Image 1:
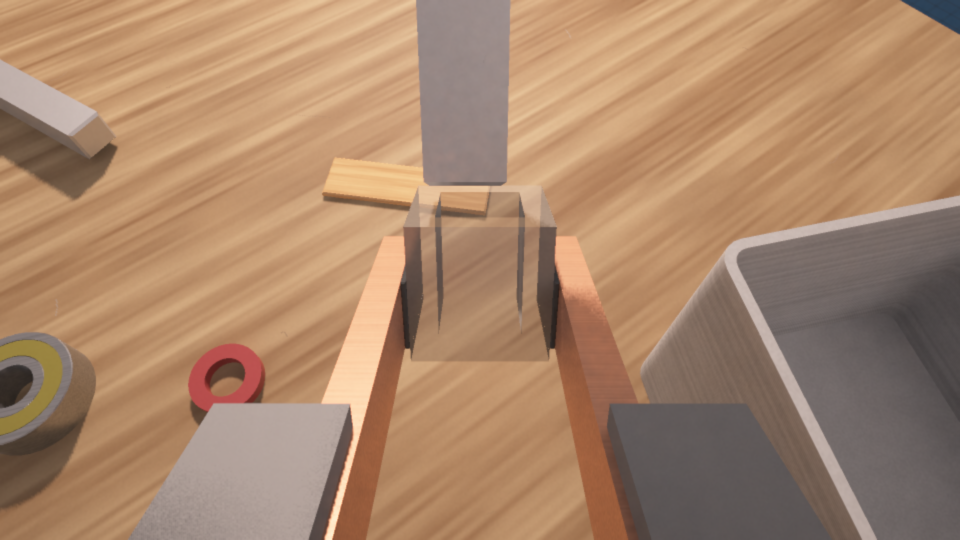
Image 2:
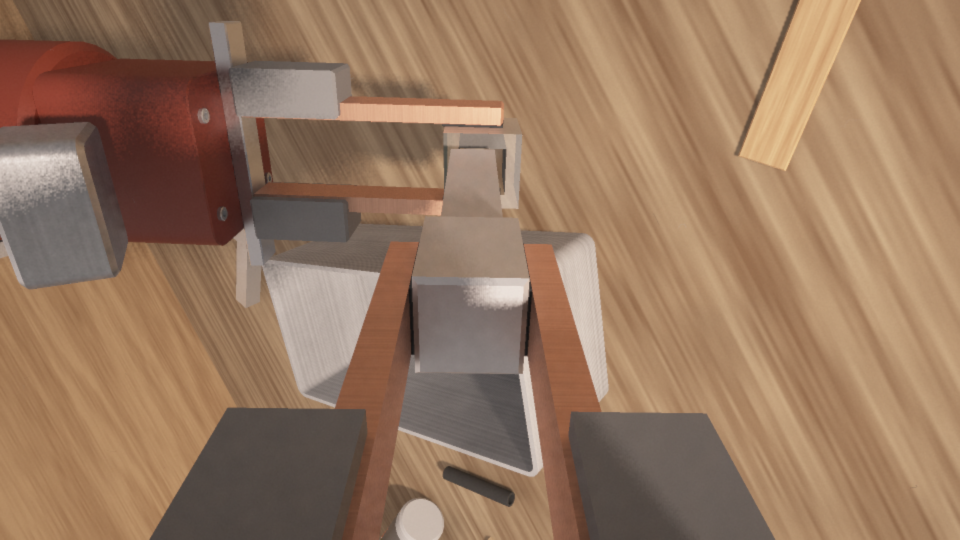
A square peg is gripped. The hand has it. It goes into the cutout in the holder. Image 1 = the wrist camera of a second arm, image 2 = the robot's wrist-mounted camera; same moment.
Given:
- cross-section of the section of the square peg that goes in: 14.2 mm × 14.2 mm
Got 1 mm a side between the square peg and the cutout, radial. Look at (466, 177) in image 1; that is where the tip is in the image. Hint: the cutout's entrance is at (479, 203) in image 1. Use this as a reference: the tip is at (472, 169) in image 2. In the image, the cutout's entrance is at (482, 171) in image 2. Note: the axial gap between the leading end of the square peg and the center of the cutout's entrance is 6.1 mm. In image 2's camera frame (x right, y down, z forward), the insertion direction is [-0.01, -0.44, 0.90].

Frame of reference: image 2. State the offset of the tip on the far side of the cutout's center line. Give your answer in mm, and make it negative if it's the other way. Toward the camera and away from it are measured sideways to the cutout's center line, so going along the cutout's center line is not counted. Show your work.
Image 2: tip at (472, 169), cutout at (482, 171)
Image 1: tip at (466, 177), cutout at (479, 203)
Let g be the gap along the axis, d the offset away from image 2's camera, and s the offset to the right in image 2
s ≈ -3.2 mm
In image 2 it looks -0.9 mm out along the axis: 0.28 g + 0.96 d + 0.03 s = -0.9
In image 1 it looks 4.9 mm out along the axis: 0.96 g + 0.01 d + 0.29 s = 4.9
Solving: g = 6.1 mm, d = -2.6 mm
=> -2.6
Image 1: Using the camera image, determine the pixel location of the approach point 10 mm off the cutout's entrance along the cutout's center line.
(479, 151)
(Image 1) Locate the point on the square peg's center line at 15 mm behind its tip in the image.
(465, 91)
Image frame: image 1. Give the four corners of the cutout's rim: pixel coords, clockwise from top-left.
(440, 192), (519, 192), (525, 217), (434, 217)
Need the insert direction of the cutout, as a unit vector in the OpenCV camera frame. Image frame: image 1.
[0.00, 0.92, 0.40]
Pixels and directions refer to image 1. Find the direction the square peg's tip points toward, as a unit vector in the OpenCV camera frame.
[0.00, 0.92, 0.40]
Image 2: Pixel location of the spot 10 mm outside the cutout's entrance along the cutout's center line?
(482, 180)
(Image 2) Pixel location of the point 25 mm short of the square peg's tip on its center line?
(472, 194)
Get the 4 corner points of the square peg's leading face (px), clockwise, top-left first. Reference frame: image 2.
(453, 150), (491, 151), (490, 187), (453, 187)
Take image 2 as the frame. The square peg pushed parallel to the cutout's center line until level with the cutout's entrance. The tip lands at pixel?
(472, 164)
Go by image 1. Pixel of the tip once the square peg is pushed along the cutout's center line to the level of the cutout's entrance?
(466, 209)
